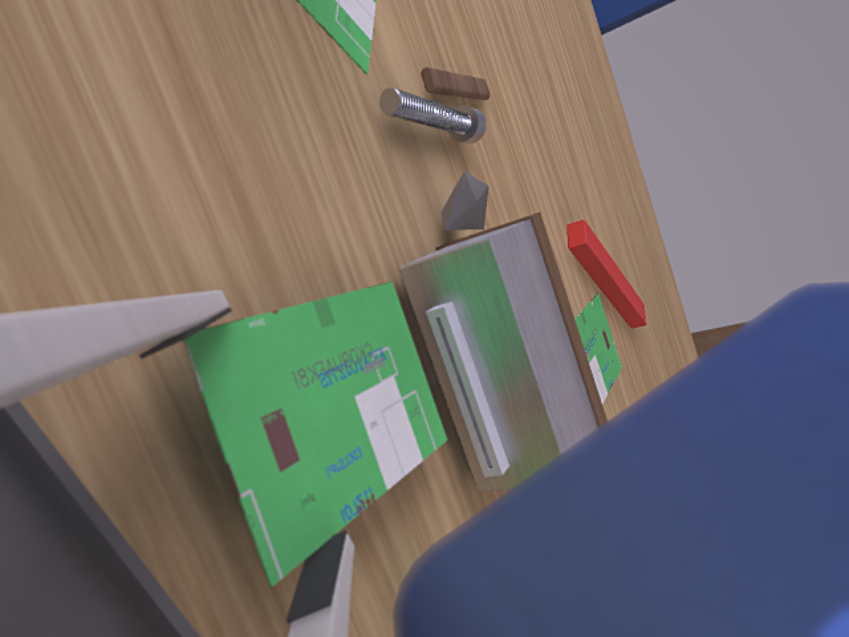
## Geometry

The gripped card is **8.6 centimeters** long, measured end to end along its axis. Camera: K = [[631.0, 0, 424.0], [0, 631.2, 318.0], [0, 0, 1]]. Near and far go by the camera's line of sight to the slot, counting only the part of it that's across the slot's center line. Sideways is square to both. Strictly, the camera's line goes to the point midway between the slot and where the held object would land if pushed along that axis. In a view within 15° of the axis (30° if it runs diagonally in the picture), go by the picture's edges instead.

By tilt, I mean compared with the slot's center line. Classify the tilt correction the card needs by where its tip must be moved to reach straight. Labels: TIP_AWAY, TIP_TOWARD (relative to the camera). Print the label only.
TIP_TOWARD

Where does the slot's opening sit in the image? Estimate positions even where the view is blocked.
[464, 394]

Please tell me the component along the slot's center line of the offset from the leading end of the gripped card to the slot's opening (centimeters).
0.92

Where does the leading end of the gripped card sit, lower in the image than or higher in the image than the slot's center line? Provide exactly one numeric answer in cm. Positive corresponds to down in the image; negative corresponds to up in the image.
-1.77

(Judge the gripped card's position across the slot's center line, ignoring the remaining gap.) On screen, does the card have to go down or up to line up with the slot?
Down

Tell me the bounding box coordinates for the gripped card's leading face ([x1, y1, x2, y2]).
[391, 285, 446, 436]

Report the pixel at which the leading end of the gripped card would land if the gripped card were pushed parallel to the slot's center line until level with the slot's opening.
[431, 351]

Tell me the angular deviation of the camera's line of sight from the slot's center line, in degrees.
34

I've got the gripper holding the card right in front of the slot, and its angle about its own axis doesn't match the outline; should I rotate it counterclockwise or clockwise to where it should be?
Rotate it 3° clockwise.

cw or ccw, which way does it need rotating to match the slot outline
cw

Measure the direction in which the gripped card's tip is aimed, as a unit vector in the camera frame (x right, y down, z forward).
[0.44, -0.17, 0.88]

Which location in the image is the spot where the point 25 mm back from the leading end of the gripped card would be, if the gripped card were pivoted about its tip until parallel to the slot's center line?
[378, 390]

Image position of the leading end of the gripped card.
[419, 361]
